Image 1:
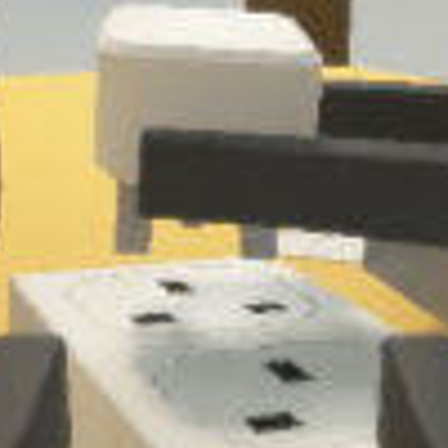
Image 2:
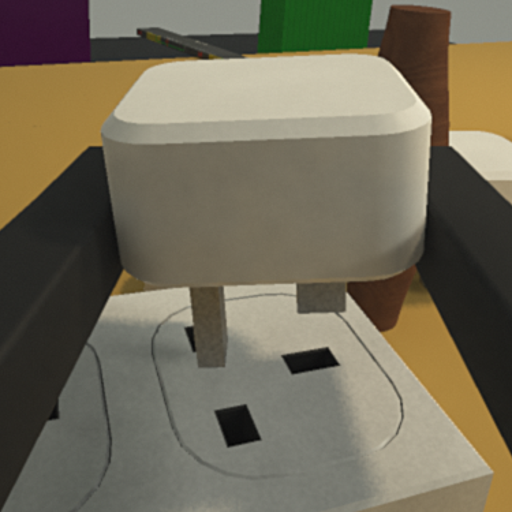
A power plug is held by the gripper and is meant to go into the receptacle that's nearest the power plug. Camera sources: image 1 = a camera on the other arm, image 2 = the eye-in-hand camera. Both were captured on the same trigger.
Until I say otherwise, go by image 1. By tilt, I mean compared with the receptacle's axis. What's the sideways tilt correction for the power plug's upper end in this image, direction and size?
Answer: Left, 2°
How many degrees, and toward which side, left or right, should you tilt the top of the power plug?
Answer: 2 degrees, left
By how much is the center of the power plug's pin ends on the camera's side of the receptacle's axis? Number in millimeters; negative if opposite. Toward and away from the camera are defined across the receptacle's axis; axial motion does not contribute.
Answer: 0
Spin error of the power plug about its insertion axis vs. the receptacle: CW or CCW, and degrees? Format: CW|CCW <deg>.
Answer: CW 20
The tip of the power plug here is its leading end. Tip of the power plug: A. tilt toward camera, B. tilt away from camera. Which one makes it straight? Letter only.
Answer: A
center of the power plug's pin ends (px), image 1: (192, 235)
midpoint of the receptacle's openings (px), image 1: (190, 297)
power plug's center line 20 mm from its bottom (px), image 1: (199, 130)
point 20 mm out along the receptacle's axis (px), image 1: (193, 192)
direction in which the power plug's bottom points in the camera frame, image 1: [-0.07, 0.89, 0.45]
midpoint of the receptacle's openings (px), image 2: (271, 367)
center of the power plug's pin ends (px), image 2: (275, 309)
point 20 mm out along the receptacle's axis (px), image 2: (280, 267)
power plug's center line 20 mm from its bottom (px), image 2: (270, 201)
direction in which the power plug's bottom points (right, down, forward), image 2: [0.04, 0.93, 0.38]
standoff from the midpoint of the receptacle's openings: 12 mm
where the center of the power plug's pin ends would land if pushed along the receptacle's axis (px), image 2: (270, 367)
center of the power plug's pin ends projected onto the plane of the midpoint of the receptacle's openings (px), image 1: (190, 297)
